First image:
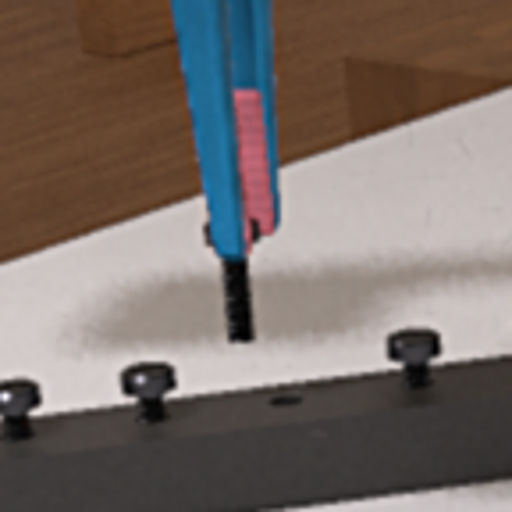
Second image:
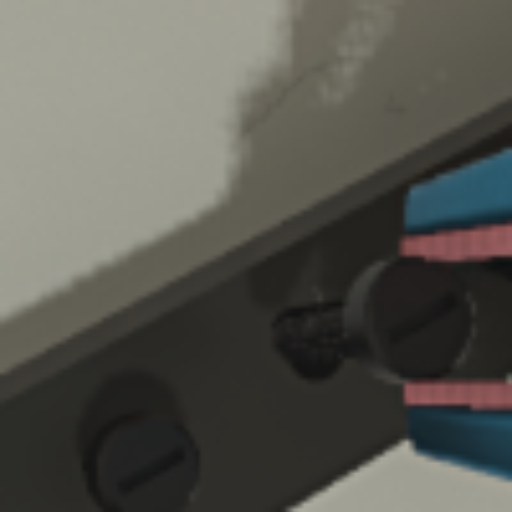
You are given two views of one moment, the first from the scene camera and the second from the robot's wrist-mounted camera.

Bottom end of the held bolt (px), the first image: [241, 340]
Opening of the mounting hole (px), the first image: [285, 401]
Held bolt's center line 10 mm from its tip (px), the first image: [236, 282]
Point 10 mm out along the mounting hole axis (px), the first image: [279, 344]
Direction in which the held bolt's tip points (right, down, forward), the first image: [0.05, 0.95, 0.31]
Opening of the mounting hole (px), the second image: [315, 349]
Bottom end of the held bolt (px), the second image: [295, 334]
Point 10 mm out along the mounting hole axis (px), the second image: [370, 348]
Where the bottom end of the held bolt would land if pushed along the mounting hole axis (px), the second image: [244, 336]
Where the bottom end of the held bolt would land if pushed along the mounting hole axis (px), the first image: [247, 397]

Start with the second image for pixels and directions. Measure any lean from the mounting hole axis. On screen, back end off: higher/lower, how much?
Higher, 2°

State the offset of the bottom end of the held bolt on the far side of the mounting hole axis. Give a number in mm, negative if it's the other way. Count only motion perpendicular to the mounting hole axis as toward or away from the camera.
-7.2

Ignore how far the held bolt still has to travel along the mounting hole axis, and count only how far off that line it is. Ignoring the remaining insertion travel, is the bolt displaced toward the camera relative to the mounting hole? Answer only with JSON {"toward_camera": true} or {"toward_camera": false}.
{"toward_camera": true}
